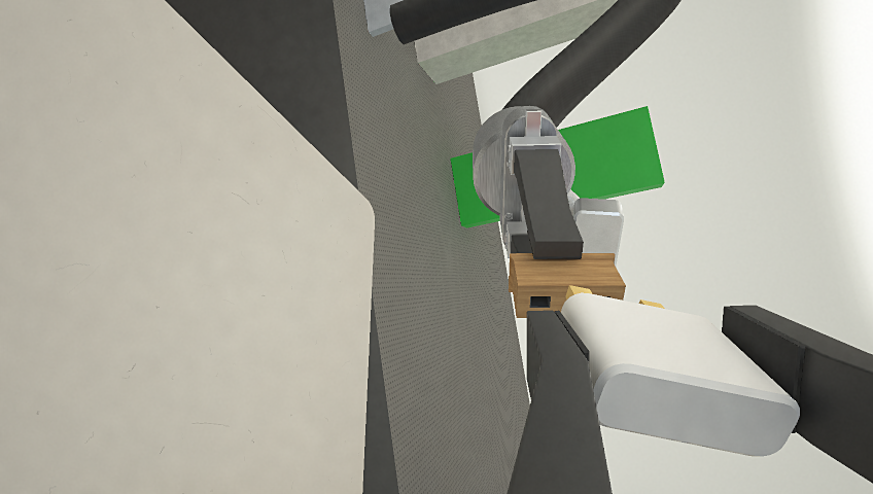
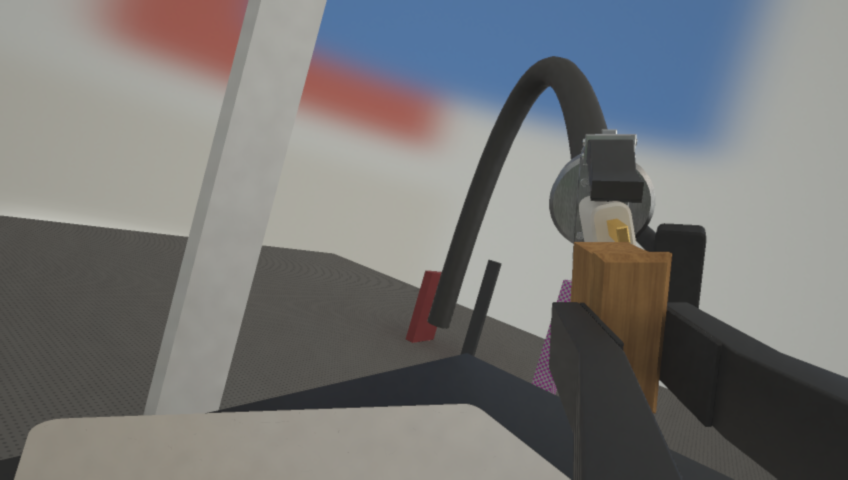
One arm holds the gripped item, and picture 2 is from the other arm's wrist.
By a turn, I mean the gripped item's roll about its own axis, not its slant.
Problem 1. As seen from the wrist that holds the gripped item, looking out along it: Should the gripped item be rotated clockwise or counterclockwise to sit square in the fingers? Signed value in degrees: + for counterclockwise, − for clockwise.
13
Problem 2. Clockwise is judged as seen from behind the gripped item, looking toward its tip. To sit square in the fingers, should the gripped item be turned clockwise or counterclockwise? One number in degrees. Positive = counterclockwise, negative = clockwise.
13
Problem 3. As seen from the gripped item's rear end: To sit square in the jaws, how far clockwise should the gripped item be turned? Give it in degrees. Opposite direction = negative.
-13
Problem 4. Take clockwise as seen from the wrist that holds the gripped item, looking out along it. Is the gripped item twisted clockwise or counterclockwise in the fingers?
Clockwise
